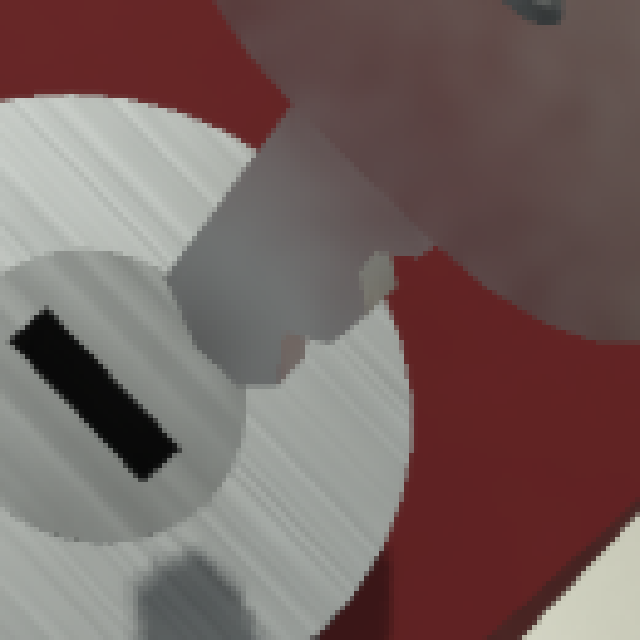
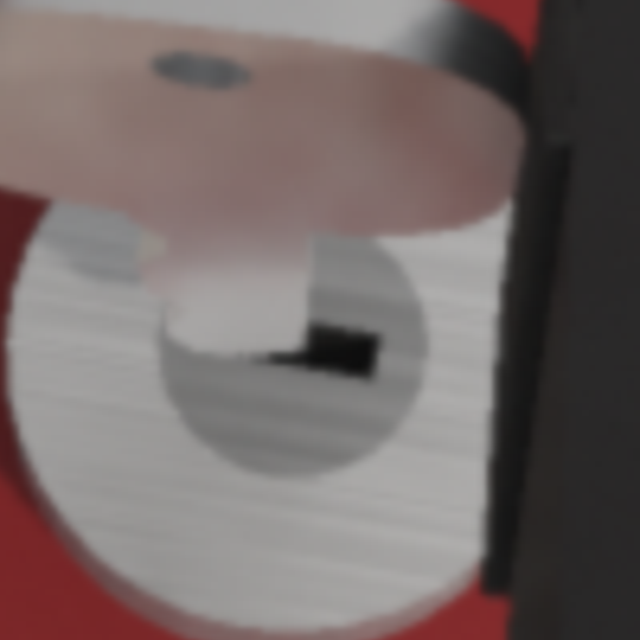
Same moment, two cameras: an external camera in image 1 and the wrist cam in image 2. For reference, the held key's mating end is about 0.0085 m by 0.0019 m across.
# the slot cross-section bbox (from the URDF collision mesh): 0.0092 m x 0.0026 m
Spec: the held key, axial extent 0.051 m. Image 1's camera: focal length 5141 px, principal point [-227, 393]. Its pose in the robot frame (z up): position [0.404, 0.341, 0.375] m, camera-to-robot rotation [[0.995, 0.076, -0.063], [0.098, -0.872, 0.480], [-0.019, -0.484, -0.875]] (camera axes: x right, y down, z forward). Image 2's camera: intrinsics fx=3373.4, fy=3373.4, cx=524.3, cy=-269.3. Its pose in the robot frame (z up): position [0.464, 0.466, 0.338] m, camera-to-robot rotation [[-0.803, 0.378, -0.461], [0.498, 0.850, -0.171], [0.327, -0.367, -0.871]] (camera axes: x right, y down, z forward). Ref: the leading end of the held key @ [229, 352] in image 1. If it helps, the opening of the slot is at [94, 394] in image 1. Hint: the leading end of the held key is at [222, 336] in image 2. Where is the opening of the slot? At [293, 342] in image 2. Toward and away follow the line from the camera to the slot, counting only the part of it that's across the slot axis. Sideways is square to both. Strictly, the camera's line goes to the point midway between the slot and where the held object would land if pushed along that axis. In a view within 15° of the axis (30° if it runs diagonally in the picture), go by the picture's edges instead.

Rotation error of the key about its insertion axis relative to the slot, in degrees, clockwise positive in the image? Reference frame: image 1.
-3

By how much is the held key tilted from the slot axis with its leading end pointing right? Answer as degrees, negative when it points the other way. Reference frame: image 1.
-2
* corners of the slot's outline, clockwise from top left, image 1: [6, 340], [46, 307], [181, 449], [142, 483]
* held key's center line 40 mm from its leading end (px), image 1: [500, 16]
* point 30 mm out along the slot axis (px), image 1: [235, 152]
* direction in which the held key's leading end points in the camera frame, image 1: [-0.17, 0.31, 0.94]
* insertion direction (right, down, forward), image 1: [-0.14, 0.33, 0.93]
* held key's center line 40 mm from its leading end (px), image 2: [208, 82]
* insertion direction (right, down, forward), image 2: [-0.11, 0.42, 0.90]
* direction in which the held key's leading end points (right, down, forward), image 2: [-0.07, 0.42, 0.91]
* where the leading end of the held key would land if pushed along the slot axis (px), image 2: [217, 378]
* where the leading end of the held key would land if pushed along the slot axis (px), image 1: [187, 416]

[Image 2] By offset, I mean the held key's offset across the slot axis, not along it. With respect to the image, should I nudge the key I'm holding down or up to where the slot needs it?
up

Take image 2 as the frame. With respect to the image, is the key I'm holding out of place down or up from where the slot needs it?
down
